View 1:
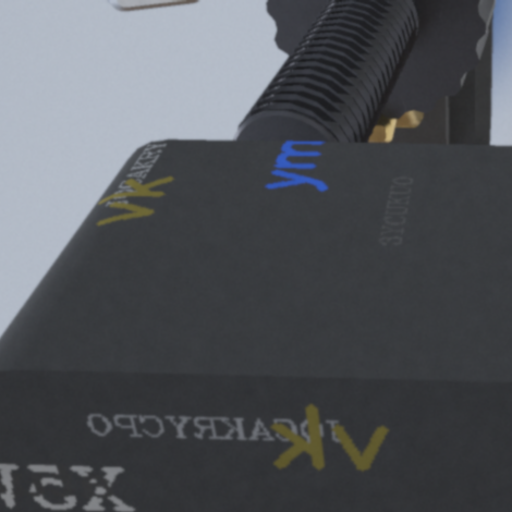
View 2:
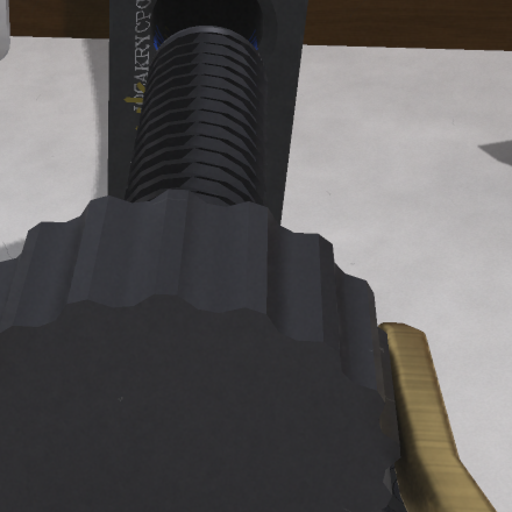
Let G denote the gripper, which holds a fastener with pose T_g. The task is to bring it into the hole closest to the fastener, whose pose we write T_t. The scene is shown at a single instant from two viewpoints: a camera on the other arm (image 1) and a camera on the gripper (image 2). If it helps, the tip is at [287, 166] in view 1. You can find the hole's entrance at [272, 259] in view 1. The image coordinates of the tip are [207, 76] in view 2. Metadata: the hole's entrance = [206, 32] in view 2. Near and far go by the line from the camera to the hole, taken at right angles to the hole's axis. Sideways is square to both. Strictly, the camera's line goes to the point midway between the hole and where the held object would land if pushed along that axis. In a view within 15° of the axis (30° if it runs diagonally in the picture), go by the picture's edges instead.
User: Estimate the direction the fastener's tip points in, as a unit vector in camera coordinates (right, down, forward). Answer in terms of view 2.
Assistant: [0.09, -0.64, 0.76]

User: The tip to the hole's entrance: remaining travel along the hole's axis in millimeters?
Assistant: 22 mm

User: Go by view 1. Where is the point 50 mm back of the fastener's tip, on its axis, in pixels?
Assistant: [373, 20]

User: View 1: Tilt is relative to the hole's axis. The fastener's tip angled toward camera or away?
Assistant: away

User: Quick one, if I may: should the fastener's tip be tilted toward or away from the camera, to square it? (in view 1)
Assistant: Toward

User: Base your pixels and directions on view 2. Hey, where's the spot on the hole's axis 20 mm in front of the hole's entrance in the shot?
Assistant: [206, 88]

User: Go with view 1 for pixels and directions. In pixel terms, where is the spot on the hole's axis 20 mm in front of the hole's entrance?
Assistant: [305, 174]

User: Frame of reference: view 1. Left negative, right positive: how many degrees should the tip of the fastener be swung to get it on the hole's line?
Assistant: 5°

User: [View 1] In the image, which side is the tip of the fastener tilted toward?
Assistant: Left

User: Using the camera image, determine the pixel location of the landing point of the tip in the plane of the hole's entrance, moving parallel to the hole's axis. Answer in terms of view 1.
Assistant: [248, 259]

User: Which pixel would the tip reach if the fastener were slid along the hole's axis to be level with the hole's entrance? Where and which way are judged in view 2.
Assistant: [208, 15]

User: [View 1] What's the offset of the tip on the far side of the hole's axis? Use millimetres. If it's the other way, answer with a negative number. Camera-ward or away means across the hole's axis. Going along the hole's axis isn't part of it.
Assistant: 1

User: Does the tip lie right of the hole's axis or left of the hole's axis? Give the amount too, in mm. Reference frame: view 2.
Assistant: 0 mm
